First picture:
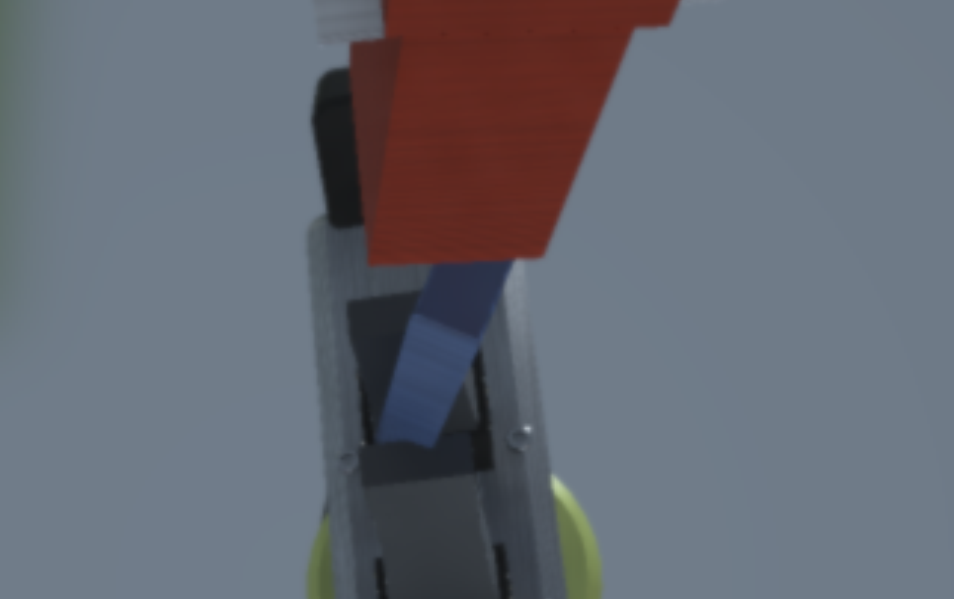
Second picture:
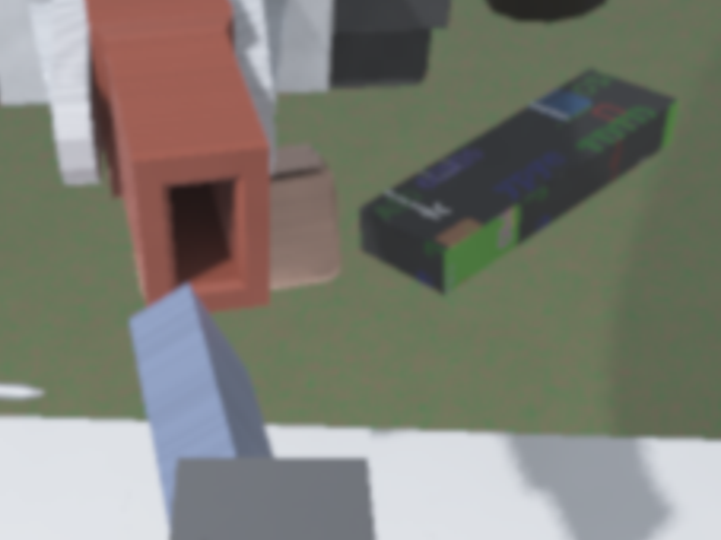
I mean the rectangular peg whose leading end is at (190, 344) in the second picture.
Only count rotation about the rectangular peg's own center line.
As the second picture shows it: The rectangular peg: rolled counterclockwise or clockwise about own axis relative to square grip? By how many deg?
27 deg counterclockwise

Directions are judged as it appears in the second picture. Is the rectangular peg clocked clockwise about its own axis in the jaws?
No

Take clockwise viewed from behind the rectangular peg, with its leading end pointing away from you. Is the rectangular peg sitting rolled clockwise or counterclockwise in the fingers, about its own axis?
Counterclockwise
